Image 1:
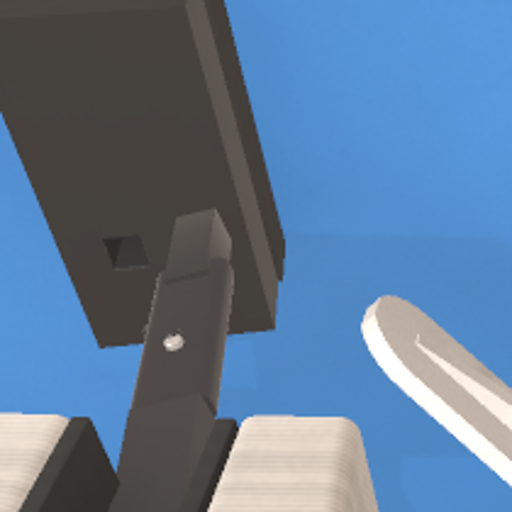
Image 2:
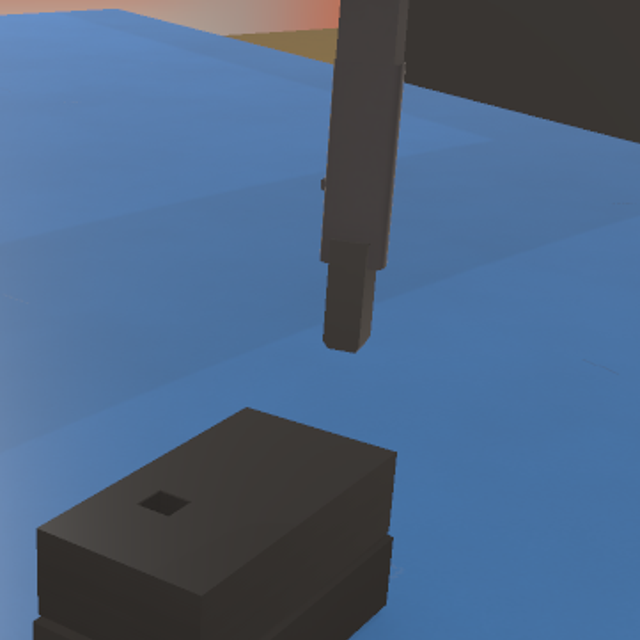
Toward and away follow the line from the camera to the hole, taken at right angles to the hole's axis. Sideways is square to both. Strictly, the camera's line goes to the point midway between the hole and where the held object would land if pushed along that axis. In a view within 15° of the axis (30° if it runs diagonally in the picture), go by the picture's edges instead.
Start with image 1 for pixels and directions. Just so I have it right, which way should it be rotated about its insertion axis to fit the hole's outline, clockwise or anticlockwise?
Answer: Clockwise
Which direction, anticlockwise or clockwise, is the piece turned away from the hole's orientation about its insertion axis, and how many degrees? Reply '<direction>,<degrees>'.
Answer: anticlockwise,10
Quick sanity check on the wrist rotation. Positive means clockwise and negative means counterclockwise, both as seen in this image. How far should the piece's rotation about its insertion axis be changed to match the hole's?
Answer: 10°
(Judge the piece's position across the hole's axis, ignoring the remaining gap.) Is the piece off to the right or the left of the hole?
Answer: It's off to the right.
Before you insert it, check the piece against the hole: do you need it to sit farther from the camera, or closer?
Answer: Farther
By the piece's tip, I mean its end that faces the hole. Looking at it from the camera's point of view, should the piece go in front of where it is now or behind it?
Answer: behind
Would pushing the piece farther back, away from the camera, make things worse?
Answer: No
